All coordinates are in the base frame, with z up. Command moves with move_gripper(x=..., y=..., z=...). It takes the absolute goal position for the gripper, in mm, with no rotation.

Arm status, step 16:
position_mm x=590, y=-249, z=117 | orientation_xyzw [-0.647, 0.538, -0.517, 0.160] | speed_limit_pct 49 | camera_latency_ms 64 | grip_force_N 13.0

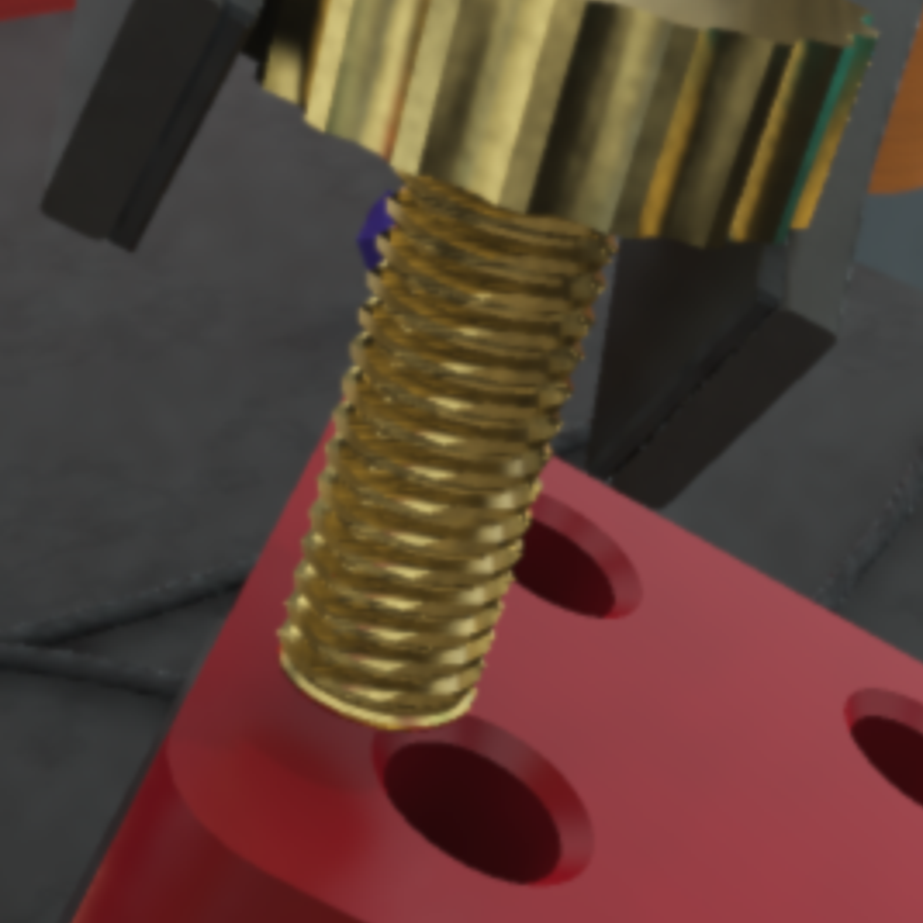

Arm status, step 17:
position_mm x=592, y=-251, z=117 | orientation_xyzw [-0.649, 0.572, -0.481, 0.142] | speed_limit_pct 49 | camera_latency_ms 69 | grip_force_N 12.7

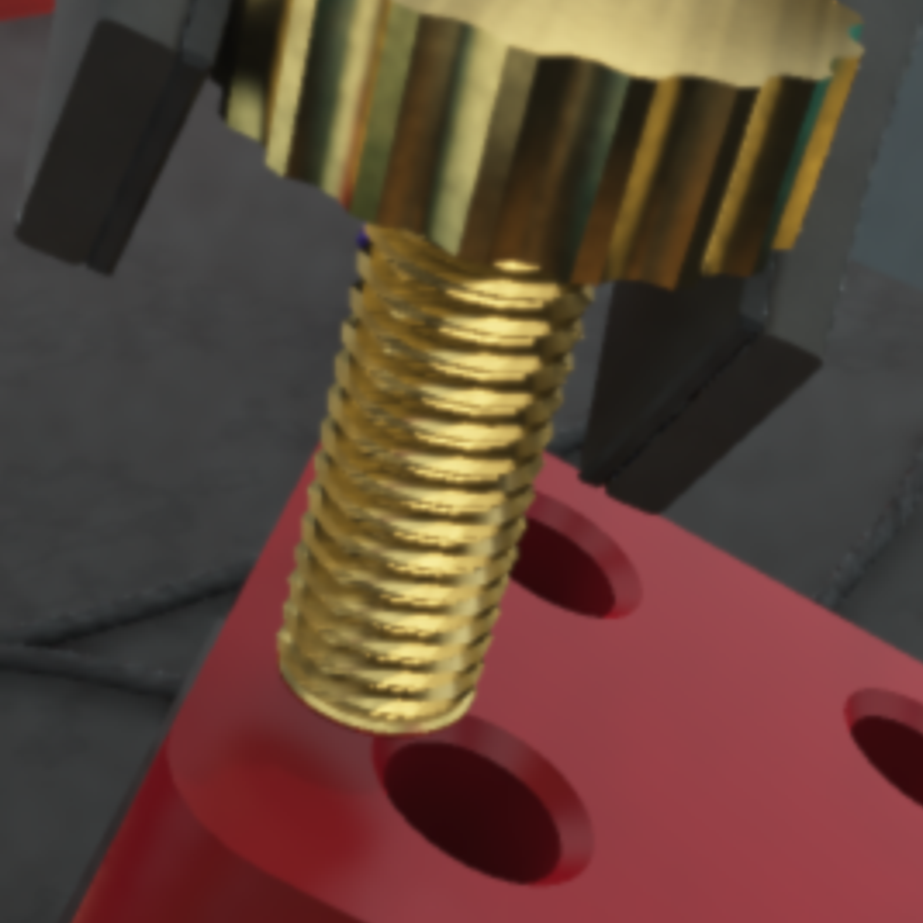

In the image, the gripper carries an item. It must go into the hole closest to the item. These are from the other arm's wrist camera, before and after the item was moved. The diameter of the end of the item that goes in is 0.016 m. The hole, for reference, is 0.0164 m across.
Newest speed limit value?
49%
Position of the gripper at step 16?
x=590, y=-249, z=117
